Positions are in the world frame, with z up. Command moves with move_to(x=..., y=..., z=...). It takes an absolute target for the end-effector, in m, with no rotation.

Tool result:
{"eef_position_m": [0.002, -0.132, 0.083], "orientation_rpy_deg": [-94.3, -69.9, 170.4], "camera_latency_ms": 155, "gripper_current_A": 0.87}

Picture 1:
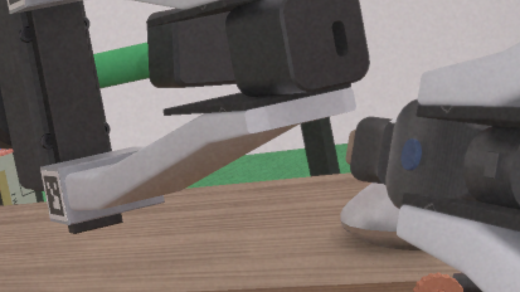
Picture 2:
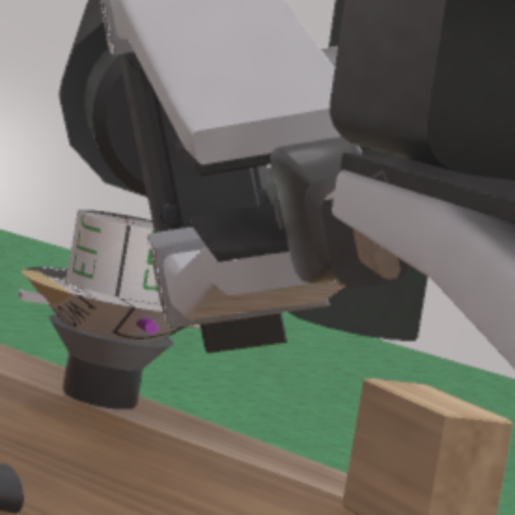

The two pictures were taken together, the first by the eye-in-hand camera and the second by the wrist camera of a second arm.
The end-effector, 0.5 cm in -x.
move_to(x=-0.003, y=-0.132, z=0.083)
